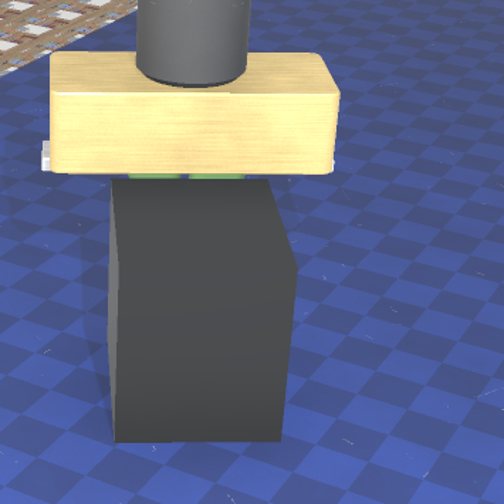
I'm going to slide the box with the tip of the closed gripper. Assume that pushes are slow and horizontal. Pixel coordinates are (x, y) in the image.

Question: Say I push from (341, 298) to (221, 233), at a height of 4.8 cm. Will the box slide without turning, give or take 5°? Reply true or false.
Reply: false

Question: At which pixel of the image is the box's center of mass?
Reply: (193, 306)
